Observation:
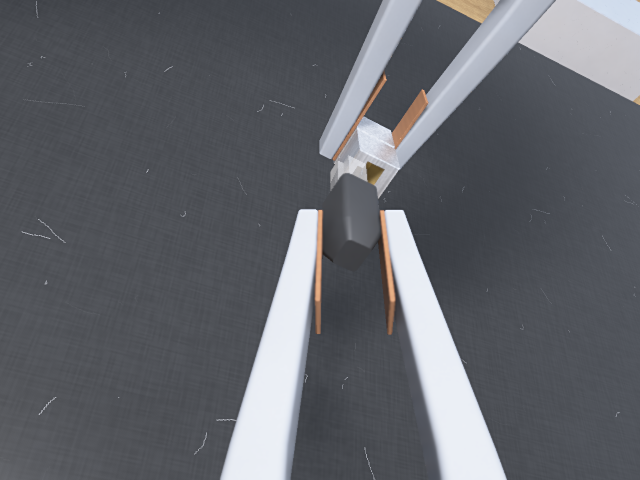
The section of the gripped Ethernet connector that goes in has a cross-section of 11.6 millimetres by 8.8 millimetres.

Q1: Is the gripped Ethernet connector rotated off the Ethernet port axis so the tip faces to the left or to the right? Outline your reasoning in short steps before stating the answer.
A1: Tip at [348, 172]
30 mm back along its center line: [350, 224]
If it were straight, that would be at [353, 223]
The difference has a component of 3.1 px to the left
At about 3.4 px/mm, that's 3.1 / 3.4 = 0.9 mm
Its tail end leans asin(0.9 / 30) = 2° that way, so its tip points to the right
Answer: Right

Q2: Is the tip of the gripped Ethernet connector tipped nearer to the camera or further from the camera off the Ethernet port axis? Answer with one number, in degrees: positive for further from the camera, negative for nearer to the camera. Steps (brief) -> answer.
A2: If it were straight, the gripped Ethernet connector would be seen about 30° from end-on
It's seen about 30° from end-on
Its tail end leans 30 - 30 = 0°
Answer: 0

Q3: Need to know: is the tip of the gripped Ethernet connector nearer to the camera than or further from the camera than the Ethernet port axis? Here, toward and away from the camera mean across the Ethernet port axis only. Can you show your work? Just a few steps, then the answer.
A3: Tip at [348, 172], Ethernet port at [367, 178]
Gap along the axis ≈ 15.1 mm
Pushed straight in, it lands at [346, 151]
Its miss has a component of 29.3 px nearer to the camera
Scale that way ≈ 2.44 px/mm
Offset = 29.3 / 2.44 = 12.0 mm
Answer: Nearer
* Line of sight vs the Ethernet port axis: 30 degrees
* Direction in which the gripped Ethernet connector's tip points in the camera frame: [0.02, -0.60, 0.80]
